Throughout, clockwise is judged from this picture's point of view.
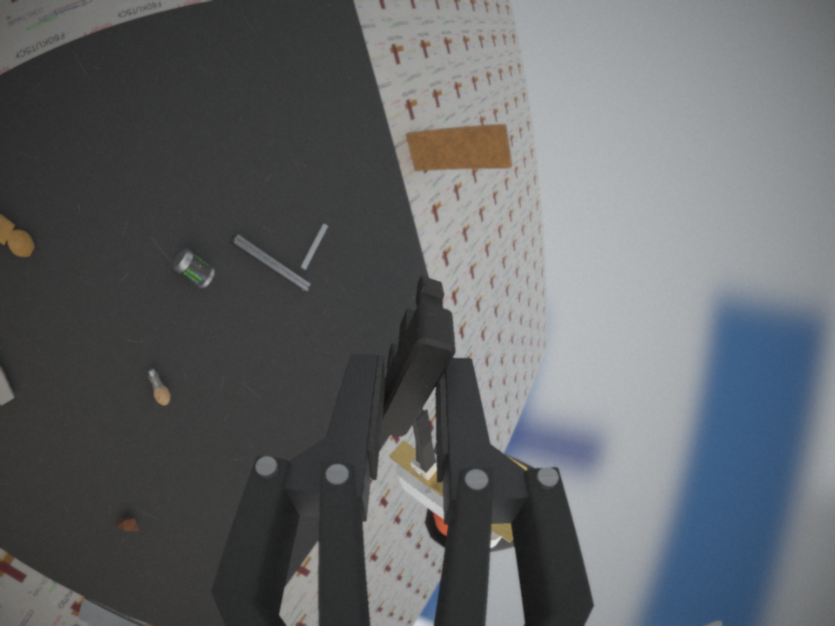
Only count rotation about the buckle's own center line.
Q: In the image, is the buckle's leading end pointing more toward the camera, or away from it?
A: Away

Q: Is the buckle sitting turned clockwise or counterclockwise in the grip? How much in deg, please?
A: 18 degrees clockwise

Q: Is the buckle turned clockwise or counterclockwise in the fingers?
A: Clockwise
